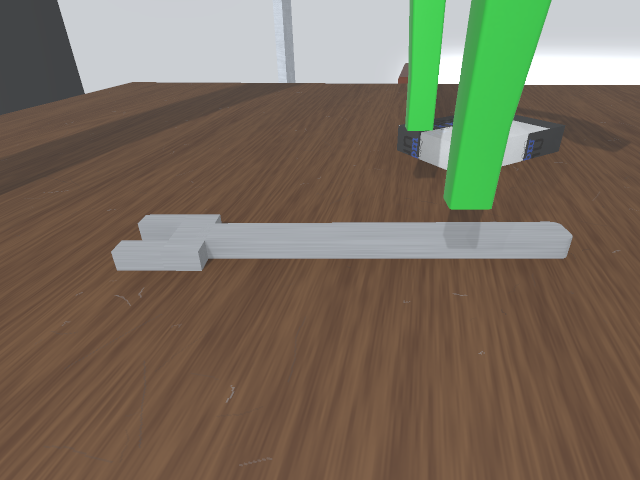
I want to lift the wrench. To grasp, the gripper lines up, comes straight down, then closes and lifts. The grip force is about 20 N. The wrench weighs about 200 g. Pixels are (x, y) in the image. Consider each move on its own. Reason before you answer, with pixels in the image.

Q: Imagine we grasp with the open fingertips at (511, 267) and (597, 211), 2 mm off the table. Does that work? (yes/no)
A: Way in: clear.
The fingers overlap it by 6 mm from their tips.
They meet a corner or a slope.
That's too steep for friction to hold.
Answer: no

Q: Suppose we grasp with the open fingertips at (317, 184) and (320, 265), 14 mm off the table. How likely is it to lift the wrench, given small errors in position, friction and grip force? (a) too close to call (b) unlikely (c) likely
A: Way in: clear.
Between the pads: nothing. They close 5 mm short of it.
Answer: b

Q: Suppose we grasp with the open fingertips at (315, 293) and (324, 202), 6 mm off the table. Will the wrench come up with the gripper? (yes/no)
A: Way in: clear.
The fingers overlap it by 3 mm from their tips.
Width at the pads: 14 mm
Once gripped, the pads press on it head-on.
Weight: about 200 g
Center of mass: (322, 240), 1 mm horizontally from the middle of where it's gripped
The pads can hold that.
Answer: yes
